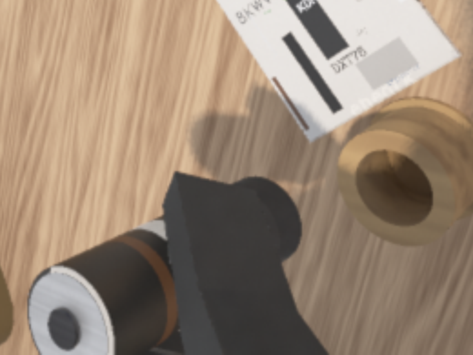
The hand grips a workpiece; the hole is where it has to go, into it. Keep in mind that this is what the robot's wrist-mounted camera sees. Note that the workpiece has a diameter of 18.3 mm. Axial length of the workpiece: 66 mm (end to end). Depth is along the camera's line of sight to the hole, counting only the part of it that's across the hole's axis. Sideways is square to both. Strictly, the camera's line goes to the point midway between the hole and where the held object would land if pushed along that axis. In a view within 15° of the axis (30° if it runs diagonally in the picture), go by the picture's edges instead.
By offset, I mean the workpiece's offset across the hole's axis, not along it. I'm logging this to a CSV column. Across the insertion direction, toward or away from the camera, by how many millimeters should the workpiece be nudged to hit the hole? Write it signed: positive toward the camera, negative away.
6.0

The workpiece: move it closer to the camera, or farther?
Closer

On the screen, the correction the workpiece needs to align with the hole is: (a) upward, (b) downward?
(b) downward

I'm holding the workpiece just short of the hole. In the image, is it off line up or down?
up

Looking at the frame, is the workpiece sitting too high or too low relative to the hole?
Too high

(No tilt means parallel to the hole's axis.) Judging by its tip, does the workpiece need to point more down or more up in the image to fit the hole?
up

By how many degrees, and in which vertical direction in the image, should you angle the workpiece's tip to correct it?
3.0° up

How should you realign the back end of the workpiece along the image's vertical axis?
Tilt it down

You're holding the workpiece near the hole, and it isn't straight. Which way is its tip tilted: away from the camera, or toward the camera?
away

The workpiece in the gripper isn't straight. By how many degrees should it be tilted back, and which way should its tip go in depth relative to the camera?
6.0°, tip toward the camera
